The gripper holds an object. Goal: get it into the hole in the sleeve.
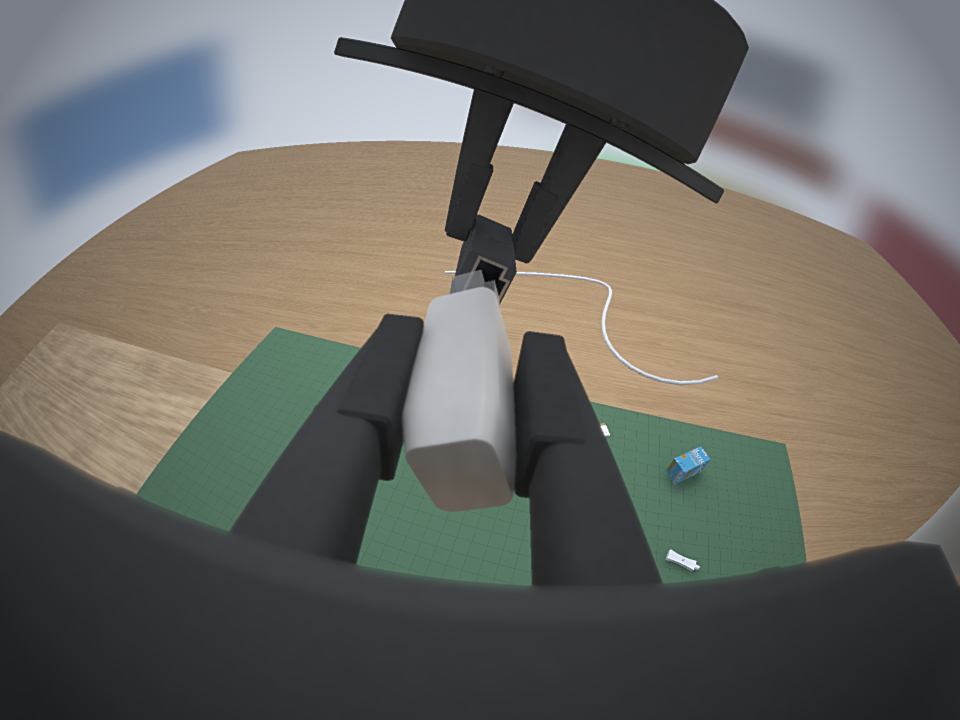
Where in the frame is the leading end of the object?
(473, 294)
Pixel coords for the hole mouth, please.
(483, 282)
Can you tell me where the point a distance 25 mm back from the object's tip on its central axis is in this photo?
(469, 359)
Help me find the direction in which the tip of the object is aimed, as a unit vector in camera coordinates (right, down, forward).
[0.02, -0.60, 0.80]
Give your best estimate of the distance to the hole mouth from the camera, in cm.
10.9 cm
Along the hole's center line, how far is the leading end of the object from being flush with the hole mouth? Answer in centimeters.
1.60 cm
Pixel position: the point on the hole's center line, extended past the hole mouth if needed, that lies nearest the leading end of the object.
(481, 310)
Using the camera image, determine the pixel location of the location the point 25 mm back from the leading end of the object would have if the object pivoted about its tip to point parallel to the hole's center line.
(466, 357)
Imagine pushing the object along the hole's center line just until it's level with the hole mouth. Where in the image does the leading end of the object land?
(476, 268)
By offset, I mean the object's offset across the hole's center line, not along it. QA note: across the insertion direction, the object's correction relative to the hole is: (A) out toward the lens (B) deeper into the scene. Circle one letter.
B
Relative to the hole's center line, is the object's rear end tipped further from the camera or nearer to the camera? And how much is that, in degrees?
1 degree further
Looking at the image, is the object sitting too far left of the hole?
Yes
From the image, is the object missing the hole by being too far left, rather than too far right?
Yes
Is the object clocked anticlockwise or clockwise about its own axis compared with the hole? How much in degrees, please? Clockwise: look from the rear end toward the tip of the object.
39 degrees anticlockwise
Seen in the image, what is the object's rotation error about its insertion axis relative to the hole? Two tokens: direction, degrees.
anticlockwise 39
